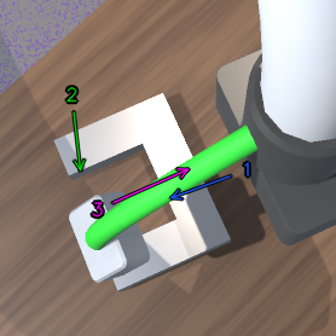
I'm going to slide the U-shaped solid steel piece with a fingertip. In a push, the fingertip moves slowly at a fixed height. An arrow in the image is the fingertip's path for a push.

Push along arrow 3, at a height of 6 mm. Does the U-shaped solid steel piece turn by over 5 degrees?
No
